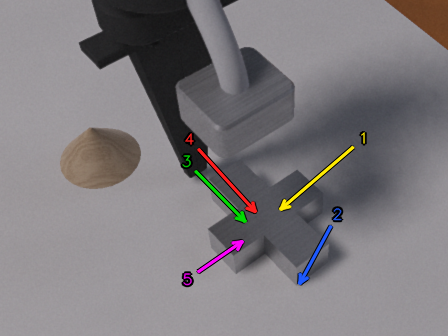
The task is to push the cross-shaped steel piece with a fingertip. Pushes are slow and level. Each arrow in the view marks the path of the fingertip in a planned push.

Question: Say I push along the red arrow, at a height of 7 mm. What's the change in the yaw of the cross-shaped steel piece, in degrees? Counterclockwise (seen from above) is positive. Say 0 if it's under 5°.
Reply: 0
